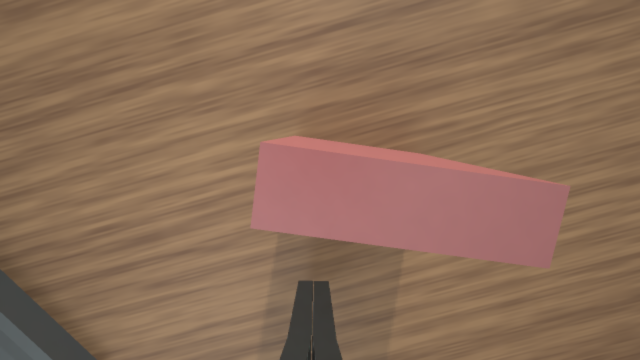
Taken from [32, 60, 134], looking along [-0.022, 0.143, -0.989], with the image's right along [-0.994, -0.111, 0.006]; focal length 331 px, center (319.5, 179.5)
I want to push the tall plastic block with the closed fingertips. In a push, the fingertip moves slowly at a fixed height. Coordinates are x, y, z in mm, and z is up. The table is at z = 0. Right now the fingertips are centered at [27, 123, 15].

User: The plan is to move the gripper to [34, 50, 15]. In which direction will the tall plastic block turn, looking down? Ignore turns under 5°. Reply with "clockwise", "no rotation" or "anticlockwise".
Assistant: clockwise

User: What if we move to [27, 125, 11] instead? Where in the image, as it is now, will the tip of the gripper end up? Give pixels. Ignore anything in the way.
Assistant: [312, 297]

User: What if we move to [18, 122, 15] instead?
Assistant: [335, 296]

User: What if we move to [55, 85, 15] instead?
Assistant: [246, 192]

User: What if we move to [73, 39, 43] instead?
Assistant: [170, 31]

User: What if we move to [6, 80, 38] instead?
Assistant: [396, 206]

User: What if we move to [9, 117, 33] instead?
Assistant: [366, 310]
